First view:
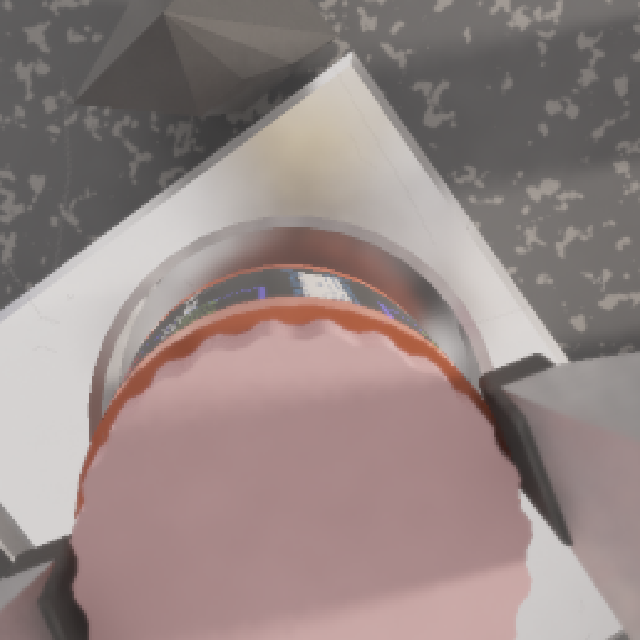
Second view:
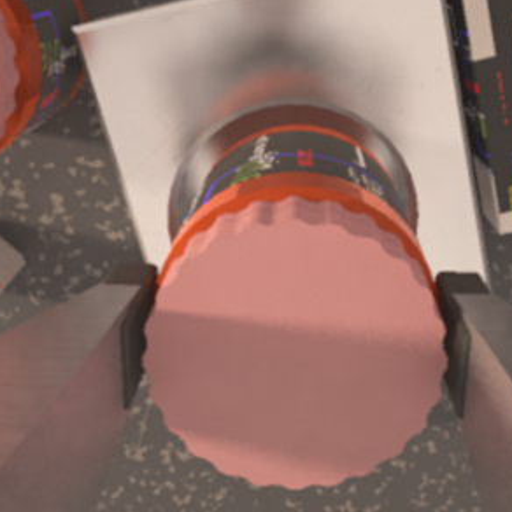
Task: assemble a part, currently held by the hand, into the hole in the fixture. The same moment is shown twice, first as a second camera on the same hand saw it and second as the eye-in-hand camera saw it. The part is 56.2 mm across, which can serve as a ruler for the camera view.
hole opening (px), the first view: (292, 421)
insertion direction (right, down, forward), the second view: [-0.02, -0.29, 0.96]
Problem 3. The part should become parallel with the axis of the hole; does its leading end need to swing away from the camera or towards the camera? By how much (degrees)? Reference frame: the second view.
1° towards
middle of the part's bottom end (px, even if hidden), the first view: (286, 430)
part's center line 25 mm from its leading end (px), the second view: (297, 260)
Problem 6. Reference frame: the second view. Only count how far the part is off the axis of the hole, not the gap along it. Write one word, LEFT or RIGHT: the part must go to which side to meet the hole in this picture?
LEFT
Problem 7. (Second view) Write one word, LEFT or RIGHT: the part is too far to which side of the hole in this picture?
RIGHT
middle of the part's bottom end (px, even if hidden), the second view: (298, 223)
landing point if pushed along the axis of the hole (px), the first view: (286, 426)
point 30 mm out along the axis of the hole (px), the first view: (289, 464)
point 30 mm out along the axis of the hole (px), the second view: (296, 268)
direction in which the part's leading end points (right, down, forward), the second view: [0.01, -0.27, 0.96]
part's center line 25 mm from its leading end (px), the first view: (290, 467)
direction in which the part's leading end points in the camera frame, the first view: [0.01, -0.19, 0.98]
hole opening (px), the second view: (293, 221)
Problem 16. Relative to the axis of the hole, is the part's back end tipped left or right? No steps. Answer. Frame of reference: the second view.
left
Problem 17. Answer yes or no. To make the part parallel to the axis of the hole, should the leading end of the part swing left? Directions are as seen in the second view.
yes
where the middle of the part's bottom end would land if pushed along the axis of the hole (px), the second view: (297, 220)
